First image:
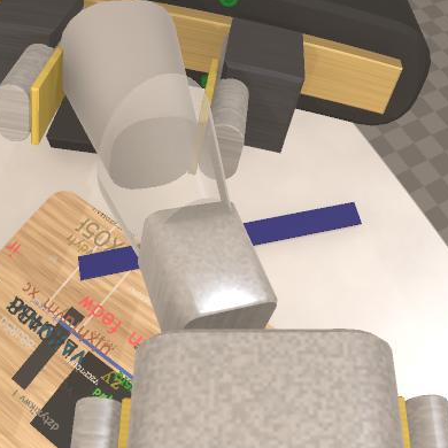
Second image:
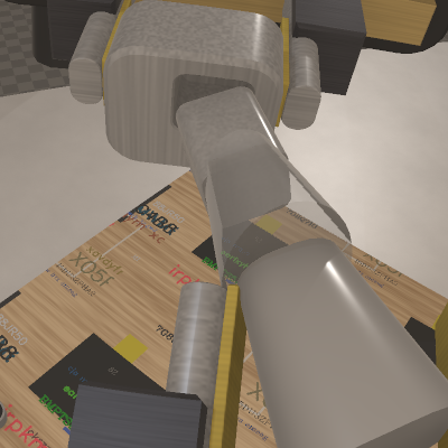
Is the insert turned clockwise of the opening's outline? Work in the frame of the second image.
No.
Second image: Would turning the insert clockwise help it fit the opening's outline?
Yes.
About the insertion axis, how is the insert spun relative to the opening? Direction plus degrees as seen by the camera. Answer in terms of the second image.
CCW 13°
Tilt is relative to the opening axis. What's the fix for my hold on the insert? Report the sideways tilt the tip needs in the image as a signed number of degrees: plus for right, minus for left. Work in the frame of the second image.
21°
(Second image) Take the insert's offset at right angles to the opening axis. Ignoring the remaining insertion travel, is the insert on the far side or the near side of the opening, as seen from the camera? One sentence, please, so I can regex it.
It is on the near side.
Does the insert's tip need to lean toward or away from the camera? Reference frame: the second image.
It needs to lean toward the camera.
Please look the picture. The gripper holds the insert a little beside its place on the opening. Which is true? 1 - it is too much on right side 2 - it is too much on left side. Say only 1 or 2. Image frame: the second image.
1
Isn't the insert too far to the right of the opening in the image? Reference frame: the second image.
Yes
